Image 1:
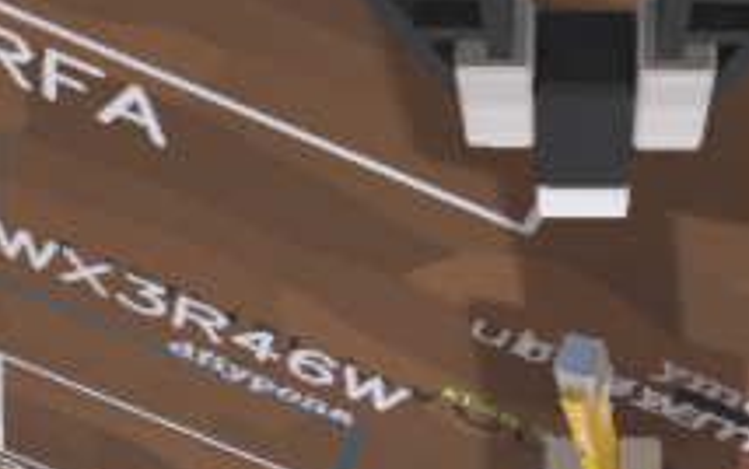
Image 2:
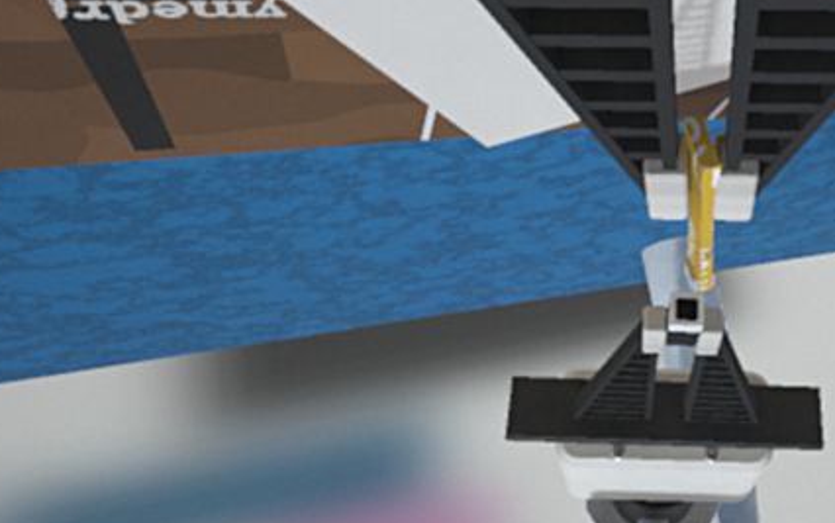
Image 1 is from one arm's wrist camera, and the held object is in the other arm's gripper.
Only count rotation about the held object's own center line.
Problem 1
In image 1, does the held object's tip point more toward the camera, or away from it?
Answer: Toward
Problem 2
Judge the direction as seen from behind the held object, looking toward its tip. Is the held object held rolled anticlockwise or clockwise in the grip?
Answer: Anticlockwise
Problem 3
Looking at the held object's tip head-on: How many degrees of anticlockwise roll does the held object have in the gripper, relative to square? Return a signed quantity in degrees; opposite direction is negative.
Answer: -19
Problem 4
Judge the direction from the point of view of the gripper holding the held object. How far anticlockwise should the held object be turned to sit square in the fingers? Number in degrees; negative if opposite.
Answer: -19
